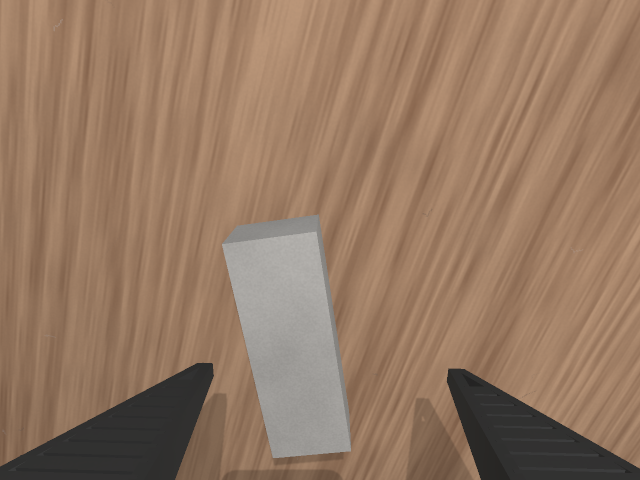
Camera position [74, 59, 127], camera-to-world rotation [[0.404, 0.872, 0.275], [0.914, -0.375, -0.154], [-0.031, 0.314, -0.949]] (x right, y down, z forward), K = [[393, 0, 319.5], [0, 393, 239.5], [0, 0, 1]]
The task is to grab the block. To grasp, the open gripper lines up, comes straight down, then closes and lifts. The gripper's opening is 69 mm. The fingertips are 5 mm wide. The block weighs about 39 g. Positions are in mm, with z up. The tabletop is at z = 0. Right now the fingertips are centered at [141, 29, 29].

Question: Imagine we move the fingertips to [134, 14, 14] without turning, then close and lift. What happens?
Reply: It's held firmly, and lifts cleanly.

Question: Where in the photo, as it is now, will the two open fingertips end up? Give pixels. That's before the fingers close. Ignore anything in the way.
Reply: [178, 340] and [386, 344]

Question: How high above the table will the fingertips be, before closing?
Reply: 14 mm
